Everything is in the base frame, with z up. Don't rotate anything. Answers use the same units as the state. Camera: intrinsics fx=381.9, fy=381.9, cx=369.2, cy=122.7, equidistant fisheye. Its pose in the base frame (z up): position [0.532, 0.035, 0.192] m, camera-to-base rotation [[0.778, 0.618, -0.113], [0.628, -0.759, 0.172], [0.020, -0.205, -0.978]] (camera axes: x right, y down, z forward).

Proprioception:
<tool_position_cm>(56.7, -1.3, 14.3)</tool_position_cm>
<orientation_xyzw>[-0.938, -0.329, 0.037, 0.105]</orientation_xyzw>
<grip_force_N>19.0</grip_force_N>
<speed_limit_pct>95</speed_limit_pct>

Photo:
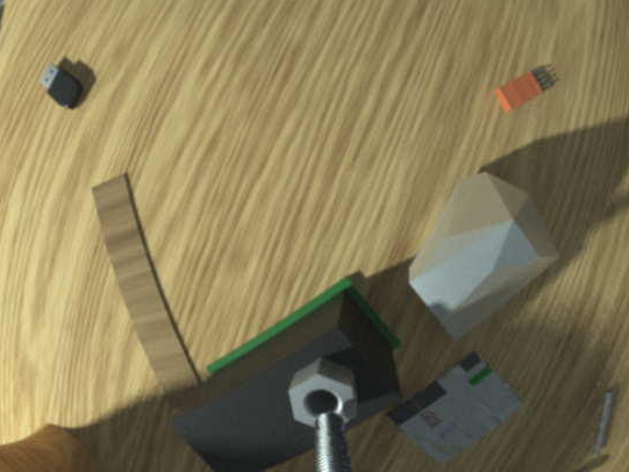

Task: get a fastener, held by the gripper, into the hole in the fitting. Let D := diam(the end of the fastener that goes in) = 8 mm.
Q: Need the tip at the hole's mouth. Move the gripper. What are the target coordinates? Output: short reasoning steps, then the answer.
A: Now at (56.7, -1.3, 14.3)
Move by (-0.4, 0.2, -0.3)
x: 56.7 - 0.4 = 56.3
y: -1.3 + 0.2 = -1.1
z: 14.3 - 0.3 = 14.0
=> (56.3, -1.1, 14.0)

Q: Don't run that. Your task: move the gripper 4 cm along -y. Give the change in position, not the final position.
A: (0.0, -4.0, 0.0)

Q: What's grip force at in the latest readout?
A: 19.0 N
